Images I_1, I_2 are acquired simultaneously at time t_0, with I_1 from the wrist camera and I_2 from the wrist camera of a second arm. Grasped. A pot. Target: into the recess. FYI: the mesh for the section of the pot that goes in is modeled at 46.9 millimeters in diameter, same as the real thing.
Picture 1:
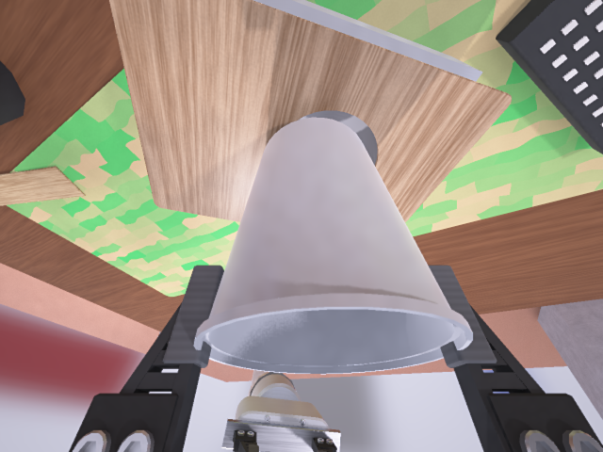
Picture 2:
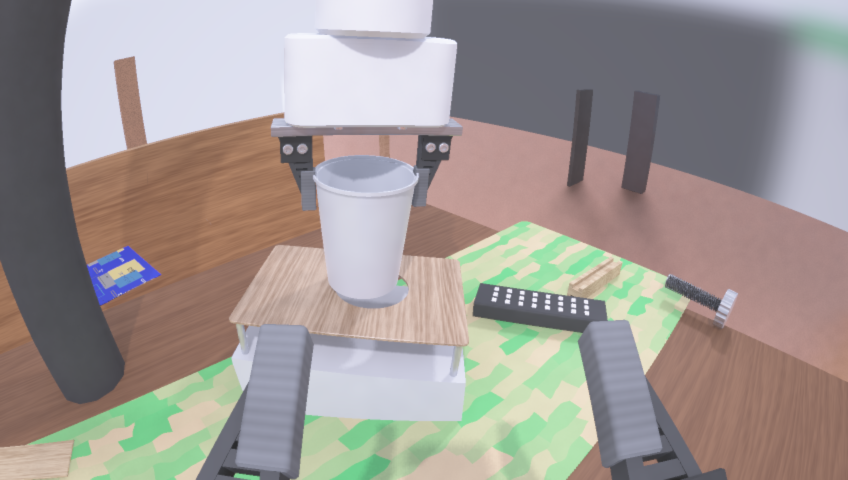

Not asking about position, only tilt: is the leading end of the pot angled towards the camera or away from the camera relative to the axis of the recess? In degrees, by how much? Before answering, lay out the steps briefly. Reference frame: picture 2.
If it were straight, the pot would be seen about 58° from end-on
It's seen about 55° from end-on
Its rear end leans 58 - 55 = 3° towards the camera, so its leading end points away from the camera
=> 3° away
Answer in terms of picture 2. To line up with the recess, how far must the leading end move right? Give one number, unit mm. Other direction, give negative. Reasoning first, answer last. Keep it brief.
Leading end at x=362, y=277, recess at x=372, y=286
Gap along the axis ≈ 6.6 mm
Pushed straight in, it lands at x=362, y=285
Its miss has a component of 9.4 px left
Scale that way ≈ 1.47 px/mm
Offset = 9.4 / 1.47 = 6.4 mm
=> 6.4
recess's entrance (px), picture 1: x=325, y=163
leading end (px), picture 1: x=313, y=167
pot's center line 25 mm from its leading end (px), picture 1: x=316, y=207
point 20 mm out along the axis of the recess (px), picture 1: x=329, y=189
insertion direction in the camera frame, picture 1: [0.00, -0.72, 0.70]
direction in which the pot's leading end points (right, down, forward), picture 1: [0.00, -0.75, 0.66]
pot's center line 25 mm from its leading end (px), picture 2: x=363, y=245
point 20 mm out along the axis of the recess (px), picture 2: x=372, y=261
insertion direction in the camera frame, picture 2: [-0.07, 0.89, 0.46]
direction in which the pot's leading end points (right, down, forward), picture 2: [-0.07, 0.86, 0.51]
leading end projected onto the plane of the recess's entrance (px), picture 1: x=312, y=160
